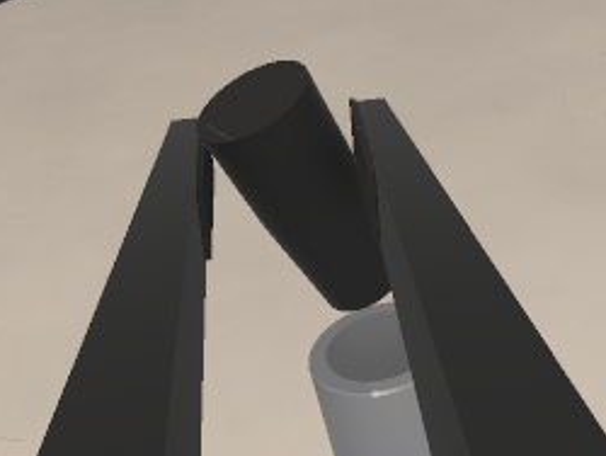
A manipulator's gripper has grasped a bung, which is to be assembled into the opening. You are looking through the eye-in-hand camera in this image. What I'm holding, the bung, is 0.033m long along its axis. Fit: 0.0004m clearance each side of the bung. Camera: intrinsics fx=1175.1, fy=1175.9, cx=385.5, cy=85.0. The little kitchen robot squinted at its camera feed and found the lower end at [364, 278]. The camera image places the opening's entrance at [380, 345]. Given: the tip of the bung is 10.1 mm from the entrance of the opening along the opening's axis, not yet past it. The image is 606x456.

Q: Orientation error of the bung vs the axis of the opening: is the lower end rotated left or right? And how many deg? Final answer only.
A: right, 14°

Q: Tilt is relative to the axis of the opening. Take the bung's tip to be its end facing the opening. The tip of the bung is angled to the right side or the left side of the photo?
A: It is angled to the right side.

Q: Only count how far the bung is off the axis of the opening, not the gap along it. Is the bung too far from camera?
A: Yes

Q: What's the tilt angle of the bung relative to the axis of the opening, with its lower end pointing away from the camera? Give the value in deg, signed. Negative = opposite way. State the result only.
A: 6

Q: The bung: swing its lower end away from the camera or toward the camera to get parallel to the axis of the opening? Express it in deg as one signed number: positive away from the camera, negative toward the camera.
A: -6
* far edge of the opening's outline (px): [372, 314]
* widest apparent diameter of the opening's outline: 112 px
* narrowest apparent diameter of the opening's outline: 67 px
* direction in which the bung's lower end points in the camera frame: [0.42, 0.76, 0.49]
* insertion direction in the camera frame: [0.20, 0.89, 0.40]
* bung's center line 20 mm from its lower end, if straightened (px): [332, 154]
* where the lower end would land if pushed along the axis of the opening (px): [379, 337]
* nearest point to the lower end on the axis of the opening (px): [365, 286]
